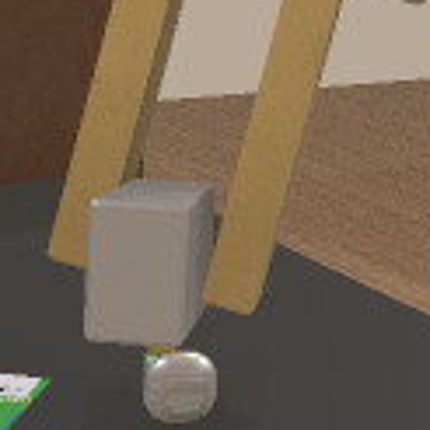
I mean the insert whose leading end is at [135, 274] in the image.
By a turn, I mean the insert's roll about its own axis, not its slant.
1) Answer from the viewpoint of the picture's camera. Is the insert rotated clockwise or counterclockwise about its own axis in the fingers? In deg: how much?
12 degrees counterclockwise
